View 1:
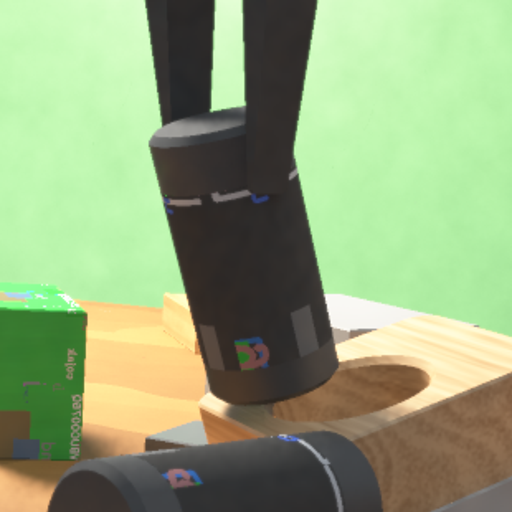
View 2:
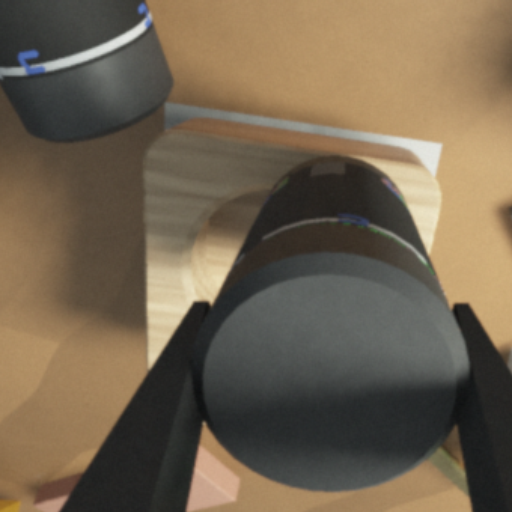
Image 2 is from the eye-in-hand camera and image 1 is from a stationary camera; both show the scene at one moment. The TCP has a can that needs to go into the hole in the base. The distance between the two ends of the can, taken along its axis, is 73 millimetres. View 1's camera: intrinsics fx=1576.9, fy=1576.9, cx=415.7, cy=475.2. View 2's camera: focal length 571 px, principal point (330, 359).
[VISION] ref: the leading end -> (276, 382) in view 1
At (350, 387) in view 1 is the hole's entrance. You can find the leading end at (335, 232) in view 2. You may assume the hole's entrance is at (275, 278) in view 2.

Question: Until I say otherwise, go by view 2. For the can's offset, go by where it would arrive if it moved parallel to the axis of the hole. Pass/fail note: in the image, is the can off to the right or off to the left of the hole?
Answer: Off to the right

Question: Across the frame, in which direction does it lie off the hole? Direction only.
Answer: right

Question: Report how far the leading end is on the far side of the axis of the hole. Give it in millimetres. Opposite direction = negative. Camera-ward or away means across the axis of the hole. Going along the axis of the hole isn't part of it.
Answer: -15.8

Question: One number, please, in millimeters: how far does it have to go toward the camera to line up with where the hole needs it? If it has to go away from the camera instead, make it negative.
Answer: -15.8 mm

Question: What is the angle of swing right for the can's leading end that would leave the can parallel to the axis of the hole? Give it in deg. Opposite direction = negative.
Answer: -0.4
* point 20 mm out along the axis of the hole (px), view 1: (335, 318)
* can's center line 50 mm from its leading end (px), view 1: (235, 207)
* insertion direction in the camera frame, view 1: [0.19, 0.90, 0.38]
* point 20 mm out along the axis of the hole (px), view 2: (266, 310)
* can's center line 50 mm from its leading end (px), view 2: (332, 319)
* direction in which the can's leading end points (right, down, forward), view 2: [0.02, -0.48, 0.88]
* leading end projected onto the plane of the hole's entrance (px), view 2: (335, 228)
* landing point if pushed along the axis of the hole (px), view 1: (279, 395)
